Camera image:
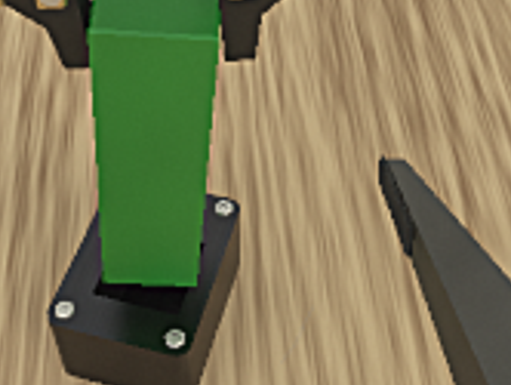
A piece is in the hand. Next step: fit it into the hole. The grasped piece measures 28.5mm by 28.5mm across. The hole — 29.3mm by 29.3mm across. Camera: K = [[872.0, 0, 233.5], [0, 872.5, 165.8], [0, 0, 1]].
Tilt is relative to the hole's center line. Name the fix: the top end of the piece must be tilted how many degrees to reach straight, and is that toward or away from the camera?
2 degrees away from the camera
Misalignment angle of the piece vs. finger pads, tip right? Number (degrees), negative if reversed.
-9
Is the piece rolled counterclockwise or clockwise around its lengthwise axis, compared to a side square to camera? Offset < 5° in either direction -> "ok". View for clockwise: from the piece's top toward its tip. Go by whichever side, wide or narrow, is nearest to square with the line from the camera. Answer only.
ok
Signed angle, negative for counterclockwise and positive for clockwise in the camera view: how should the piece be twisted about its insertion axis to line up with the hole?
16°
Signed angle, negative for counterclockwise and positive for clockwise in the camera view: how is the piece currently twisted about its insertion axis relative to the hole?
-16°
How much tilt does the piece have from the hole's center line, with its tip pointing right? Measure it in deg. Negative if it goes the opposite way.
-5
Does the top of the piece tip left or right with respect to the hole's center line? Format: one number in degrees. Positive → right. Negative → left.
5
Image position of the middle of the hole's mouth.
[149, 268]
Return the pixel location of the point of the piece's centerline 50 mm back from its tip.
[154, 146]
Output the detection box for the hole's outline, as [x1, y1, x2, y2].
[92, 224, 205, 316]
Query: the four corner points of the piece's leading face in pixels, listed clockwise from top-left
[114, 210], [196, 214], [194, 285], [106, 281]
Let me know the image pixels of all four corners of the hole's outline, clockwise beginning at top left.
[124, 224], [205, 243], [177, 316], [92, 294]
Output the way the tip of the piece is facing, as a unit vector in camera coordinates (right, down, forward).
[-0.08, 0.62, 0.78]
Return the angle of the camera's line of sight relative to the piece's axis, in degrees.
33°
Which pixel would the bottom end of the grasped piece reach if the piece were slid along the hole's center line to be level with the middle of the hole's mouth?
[155, 269]
